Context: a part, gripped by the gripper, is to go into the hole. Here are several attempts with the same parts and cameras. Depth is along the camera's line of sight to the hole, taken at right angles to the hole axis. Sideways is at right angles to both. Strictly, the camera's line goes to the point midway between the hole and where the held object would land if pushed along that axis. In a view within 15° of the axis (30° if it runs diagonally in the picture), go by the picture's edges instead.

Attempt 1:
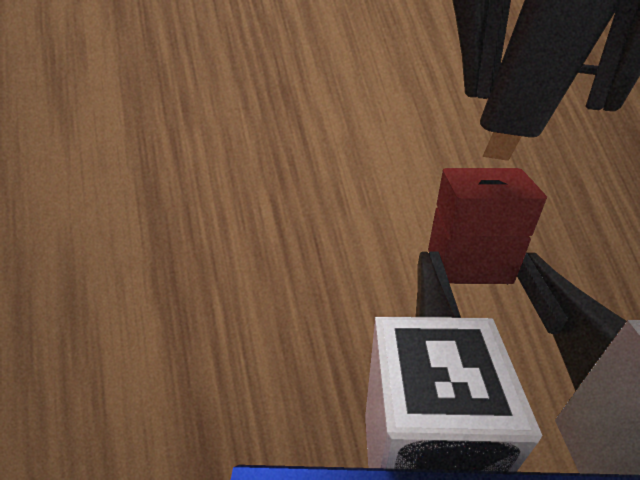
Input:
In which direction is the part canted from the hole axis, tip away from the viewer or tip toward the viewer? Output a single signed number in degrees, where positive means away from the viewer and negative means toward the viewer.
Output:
19.3
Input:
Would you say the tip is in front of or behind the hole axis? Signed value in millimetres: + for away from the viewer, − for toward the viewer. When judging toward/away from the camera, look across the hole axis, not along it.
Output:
1.4
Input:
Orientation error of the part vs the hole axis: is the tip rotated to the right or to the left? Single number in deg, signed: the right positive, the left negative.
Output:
-8.0
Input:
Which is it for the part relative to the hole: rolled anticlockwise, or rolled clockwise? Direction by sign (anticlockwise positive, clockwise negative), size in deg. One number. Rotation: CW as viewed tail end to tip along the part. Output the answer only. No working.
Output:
-14.0
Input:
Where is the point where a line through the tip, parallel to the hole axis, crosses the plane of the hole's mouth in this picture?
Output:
[489, 178]
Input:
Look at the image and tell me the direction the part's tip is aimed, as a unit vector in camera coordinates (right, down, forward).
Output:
[0.04, 0.57, 0.82]
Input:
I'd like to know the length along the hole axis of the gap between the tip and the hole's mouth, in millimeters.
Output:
5.1 mm

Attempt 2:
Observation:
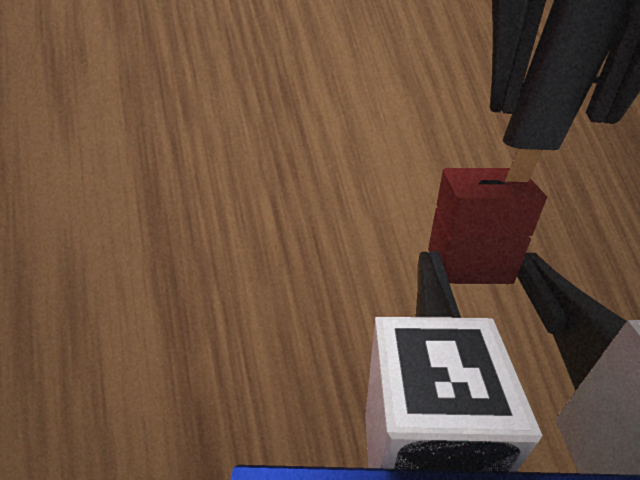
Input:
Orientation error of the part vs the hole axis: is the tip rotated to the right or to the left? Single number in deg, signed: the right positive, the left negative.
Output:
-5.3
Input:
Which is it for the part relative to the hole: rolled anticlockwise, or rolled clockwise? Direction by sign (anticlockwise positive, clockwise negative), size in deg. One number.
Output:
5.5
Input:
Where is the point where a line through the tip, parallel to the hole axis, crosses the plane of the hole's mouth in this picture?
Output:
[514, 182]
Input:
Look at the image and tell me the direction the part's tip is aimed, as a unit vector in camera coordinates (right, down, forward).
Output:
[-0.07, 0.80, 0.60]
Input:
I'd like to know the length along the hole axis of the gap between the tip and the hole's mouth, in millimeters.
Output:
0.6 mm

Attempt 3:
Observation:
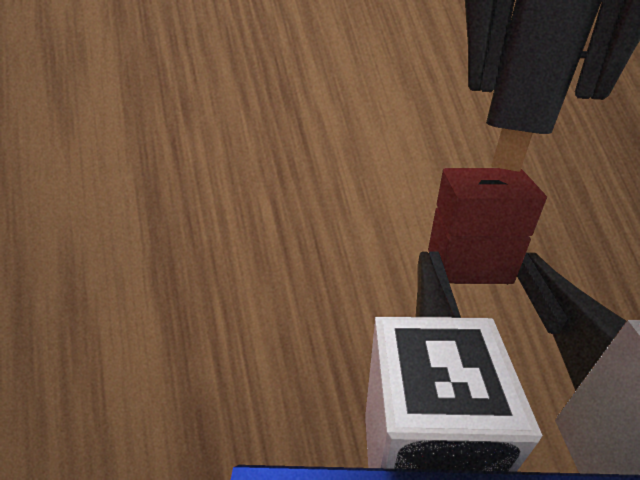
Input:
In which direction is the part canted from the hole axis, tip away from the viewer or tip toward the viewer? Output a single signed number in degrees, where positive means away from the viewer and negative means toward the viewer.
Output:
-3.3
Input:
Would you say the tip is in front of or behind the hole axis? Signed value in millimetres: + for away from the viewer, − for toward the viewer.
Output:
-3.3
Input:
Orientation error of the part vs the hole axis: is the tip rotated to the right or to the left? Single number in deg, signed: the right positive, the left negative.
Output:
-0.8
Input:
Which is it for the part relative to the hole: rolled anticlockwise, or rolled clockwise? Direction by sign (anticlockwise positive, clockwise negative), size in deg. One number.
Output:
-24.1
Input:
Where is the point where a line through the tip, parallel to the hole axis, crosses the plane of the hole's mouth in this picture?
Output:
[498, 191]
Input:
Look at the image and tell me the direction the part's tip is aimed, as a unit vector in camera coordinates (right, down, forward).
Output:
[-0.02, 0.85, 0.53]
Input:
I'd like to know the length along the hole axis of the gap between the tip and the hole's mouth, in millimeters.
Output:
5.1 mm

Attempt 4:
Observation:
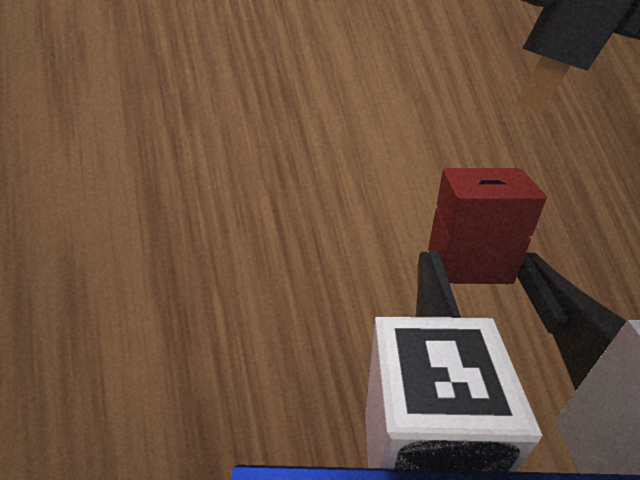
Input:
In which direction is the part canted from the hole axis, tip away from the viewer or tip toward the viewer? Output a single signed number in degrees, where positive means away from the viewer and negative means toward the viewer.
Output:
-7.8
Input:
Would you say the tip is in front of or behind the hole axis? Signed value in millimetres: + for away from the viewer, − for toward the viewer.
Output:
-3.9
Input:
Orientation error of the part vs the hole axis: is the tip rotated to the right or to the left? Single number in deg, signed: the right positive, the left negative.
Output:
-14.4
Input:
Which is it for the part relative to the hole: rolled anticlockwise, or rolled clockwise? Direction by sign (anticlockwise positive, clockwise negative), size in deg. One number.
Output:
-2.9
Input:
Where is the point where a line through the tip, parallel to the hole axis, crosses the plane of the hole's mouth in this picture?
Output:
[500, 192]
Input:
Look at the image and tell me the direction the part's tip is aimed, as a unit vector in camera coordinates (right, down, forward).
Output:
[-0.27, 0.79, 0.55]
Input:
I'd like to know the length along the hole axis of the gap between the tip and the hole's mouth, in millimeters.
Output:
16.9 mm

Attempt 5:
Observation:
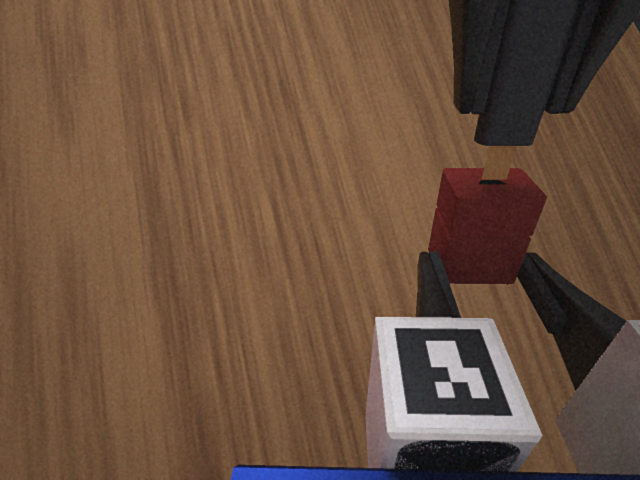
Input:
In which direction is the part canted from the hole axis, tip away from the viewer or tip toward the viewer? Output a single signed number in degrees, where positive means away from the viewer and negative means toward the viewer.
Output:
0.0
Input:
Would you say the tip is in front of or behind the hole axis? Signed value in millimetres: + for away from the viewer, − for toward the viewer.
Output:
0.0
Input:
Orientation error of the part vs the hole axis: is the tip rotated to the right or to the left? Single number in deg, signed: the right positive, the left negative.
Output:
0.0
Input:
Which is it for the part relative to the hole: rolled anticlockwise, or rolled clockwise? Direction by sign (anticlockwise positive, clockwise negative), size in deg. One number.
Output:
0.0
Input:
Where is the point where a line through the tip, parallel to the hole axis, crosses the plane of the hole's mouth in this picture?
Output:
[491, 182]
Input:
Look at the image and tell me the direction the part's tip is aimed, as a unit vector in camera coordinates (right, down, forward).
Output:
[0.01, 0.82, 0.57]
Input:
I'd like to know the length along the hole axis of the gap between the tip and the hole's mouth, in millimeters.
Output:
1.0 mm

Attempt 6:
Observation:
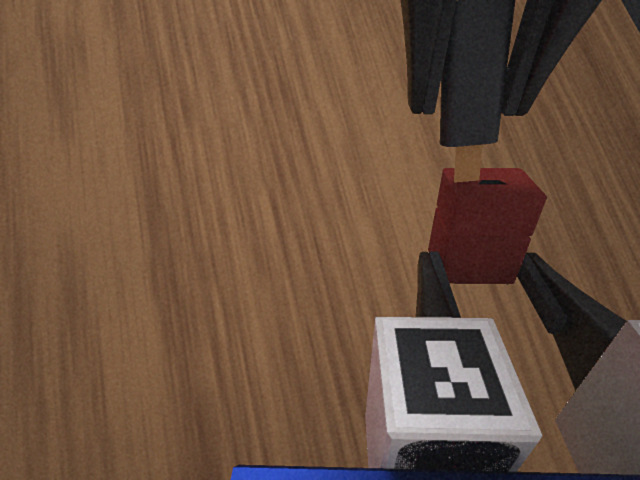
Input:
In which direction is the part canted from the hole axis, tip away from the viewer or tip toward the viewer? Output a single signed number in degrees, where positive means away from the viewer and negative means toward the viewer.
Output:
-5.2
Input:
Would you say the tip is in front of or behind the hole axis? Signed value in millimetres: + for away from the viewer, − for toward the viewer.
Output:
-2.4
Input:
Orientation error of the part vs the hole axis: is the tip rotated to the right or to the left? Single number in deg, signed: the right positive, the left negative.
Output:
7.9
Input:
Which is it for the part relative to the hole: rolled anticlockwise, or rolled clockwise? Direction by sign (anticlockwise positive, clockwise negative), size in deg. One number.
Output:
0.0
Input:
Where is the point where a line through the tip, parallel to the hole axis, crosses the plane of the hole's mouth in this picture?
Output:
[464, 182]
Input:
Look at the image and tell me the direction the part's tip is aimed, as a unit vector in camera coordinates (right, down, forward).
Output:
[0.10, 0.89, 0.45]
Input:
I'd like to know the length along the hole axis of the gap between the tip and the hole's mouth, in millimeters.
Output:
0.5 mm
